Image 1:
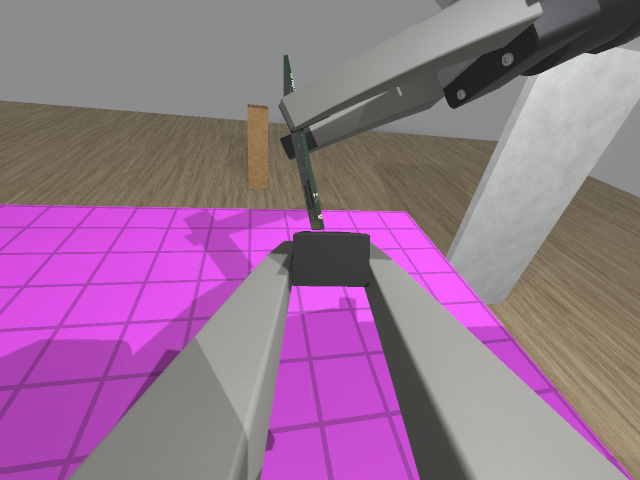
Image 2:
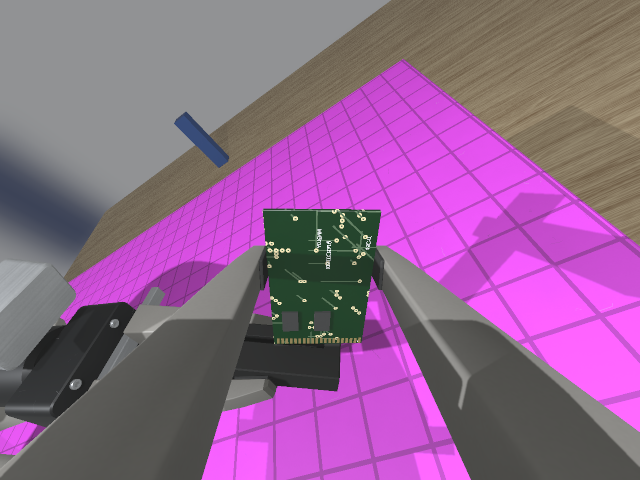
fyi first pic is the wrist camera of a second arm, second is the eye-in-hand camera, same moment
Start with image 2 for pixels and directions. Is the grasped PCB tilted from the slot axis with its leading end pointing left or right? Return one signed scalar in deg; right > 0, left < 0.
-1
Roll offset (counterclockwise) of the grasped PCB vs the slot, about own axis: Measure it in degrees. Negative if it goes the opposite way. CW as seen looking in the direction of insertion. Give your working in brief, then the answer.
Across its leading end, its midline runs from (274, 342) to (360, 341)
Matched to the slot, that would run from (275, 339) to (361, 345)
So it's rolled about 6° counterclockwise
Answer: +6
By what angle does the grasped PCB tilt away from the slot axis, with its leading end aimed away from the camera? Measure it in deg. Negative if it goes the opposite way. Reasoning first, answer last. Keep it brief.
If it were straight, the grasped PCB would be seen about 26° from end-on
It's seen about 39° from end-on
Its back end leans 39 - 26 = 13° away from the camera, so its leading end points toward the camera
Answer: -13
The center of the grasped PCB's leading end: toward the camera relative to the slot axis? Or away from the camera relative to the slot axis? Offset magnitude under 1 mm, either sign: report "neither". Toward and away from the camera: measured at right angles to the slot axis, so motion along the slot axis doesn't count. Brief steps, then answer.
Image 2: leading end at (318, 342), slot at (279, 340)
Image 1: leading end at (317, 229), slot at (318, 231)
Let g be the gap along the axis, d the offset away from image 2's camera, and s the offset to the right in image 2
s ≈ 18.0 mm
In image 2 it looks -4.3 mm out along the axis: 0.45 g + 0.89 d - 0.12 s = -4.3
In image 1 it looks 1.1 mm out along the axis: 1.0 g + 0.01 s = 1.1
Solving: g = 0.9 mm, d = -2.9 mm
Answer: Toward
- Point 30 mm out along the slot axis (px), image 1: (320, 158)
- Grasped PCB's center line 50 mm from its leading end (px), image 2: (320, 256)
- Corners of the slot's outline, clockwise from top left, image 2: (236, 334), (324, 341), (324, 348), (235, 340)
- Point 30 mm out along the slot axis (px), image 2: (274, 306)
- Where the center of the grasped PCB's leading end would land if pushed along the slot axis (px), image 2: (318, 343)
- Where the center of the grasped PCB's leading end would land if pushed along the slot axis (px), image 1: (317, 231)
